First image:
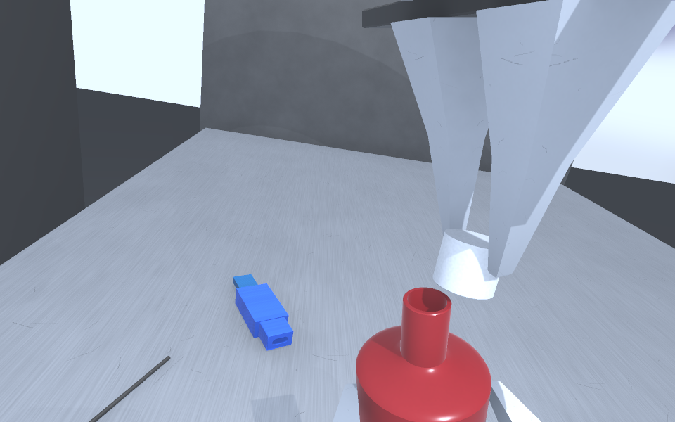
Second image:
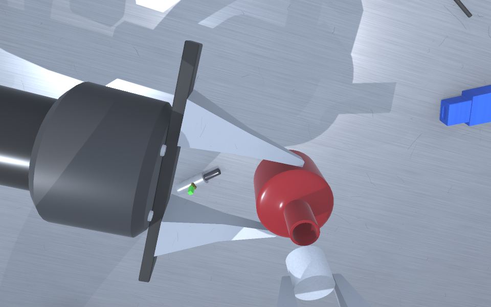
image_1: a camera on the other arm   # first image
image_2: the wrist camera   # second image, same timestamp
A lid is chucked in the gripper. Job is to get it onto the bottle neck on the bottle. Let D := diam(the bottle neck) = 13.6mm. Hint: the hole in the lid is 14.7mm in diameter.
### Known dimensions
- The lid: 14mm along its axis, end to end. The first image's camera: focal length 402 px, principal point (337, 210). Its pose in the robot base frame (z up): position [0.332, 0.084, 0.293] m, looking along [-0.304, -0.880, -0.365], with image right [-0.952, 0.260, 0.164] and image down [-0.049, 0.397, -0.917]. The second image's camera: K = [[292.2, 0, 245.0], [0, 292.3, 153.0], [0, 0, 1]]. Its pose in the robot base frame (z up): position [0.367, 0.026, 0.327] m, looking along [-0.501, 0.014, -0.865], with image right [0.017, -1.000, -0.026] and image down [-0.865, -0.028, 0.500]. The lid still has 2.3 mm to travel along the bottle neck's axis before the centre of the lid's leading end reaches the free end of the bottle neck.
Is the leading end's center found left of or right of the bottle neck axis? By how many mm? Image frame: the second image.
Left, 3.4 mm
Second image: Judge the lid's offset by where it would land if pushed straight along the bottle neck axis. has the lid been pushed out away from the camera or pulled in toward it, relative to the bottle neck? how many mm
pushed out away from the camera, 10.8 mm
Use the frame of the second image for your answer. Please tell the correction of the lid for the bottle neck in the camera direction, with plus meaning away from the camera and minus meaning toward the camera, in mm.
-10.8 mm
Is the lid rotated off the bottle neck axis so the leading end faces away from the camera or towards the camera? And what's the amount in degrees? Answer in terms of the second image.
Towards, 14.6 degrees
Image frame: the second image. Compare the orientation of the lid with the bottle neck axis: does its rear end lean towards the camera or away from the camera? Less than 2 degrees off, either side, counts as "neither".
Away
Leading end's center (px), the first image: (462, 285)
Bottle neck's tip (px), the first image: (427, 299)
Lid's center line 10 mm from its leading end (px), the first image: (471, 253)
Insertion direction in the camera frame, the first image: [0.02, 0.93, 0.38]
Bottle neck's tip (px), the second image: (304, 233)
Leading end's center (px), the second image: (304, 257)
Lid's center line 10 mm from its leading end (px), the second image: (311, 278)
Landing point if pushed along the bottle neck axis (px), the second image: (303, 254)
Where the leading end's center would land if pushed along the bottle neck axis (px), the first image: (461, 292)
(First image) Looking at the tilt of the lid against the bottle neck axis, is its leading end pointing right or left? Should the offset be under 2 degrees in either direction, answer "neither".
Left
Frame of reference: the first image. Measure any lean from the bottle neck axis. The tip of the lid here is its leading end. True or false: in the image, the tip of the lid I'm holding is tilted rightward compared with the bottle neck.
False
